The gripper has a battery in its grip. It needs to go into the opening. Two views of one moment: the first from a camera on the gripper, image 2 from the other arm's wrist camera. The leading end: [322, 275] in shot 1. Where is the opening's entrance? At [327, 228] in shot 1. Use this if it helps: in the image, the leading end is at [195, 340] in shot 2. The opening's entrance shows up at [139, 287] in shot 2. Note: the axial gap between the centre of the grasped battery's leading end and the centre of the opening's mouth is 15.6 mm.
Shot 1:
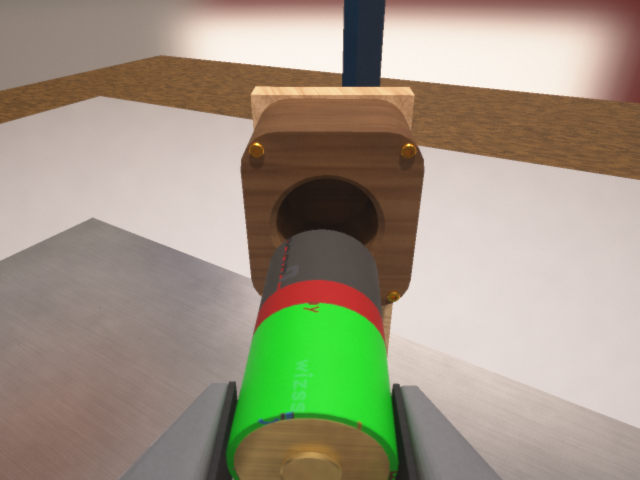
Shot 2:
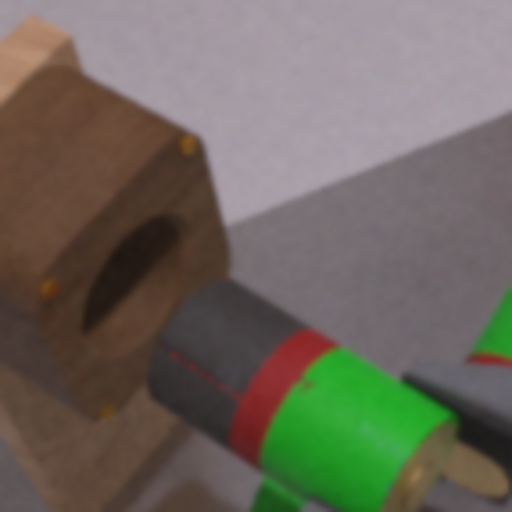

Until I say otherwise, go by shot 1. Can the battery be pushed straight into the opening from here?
No. Move the battery 1.0 mm right and 7.4 mm towards the camera. Then slide it straight in.
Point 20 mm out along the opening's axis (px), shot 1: [326, 263]
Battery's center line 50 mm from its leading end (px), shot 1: [314, 418]
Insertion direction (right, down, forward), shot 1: [0.02, -0.52, 0.85]
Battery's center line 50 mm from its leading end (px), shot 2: [373, 456]
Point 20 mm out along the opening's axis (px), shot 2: [208, 329]
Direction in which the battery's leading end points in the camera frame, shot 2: [-0.81, -0.49, 0.32]
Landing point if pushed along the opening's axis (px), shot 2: [142, 308]
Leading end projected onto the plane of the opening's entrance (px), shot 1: [323, 247]

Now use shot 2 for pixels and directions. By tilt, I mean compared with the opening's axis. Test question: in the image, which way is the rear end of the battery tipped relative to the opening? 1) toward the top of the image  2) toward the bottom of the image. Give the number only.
2

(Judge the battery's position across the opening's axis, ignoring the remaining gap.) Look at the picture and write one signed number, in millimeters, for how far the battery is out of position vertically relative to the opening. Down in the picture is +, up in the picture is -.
+3.7 mm

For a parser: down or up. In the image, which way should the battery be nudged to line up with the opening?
up

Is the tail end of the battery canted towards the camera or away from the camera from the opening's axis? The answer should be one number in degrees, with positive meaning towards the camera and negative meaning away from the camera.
-1

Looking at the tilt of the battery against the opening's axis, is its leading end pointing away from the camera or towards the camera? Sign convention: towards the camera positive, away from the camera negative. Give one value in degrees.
1
